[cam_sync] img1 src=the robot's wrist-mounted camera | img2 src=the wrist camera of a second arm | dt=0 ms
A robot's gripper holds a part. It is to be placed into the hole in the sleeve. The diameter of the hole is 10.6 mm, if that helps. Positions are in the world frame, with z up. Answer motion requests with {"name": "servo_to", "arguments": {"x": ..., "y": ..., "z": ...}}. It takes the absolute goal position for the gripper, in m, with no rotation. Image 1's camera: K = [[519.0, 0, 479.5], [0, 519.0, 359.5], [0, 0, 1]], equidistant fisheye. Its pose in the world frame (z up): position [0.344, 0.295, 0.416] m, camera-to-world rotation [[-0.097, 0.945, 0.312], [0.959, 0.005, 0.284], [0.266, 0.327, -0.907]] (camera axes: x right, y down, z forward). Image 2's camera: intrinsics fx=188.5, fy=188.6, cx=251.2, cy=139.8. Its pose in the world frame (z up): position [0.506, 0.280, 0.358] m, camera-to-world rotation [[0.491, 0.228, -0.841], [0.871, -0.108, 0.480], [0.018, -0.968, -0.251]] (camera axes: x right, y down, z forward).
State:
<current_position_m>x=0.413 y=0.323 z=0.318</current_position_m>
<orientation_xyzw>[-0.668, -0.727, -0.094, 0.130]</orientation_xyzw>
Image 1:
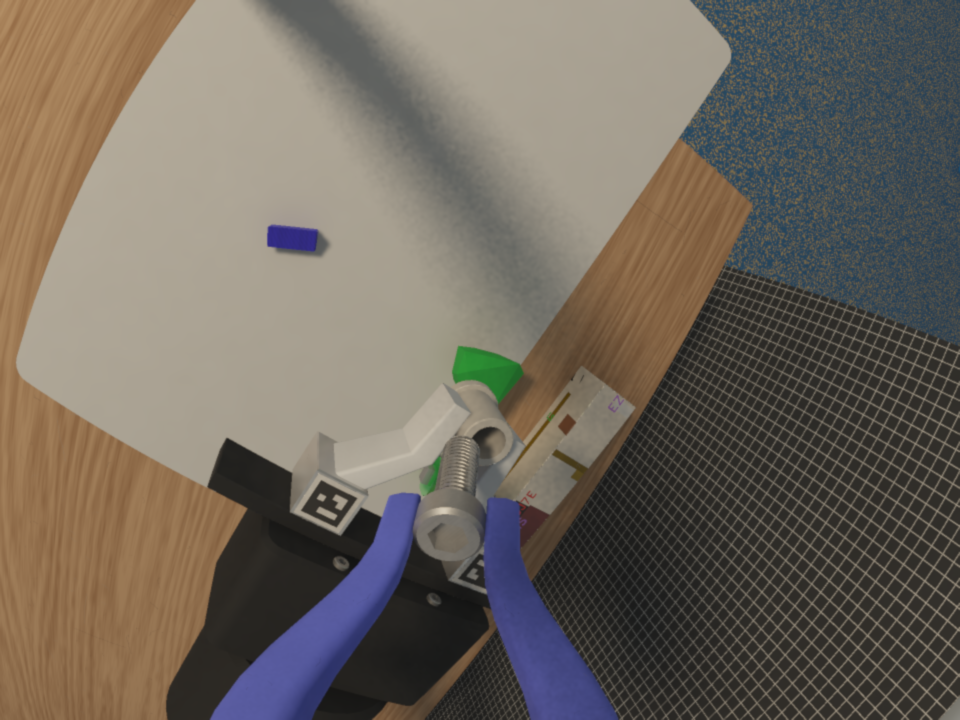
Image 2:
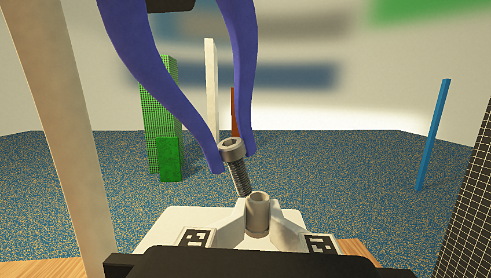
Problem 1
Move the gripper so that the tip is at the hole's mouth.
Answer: {"name": "servo_to", "arguments": {"x": 0.414, "y": 0.332, "z": 0.313}}
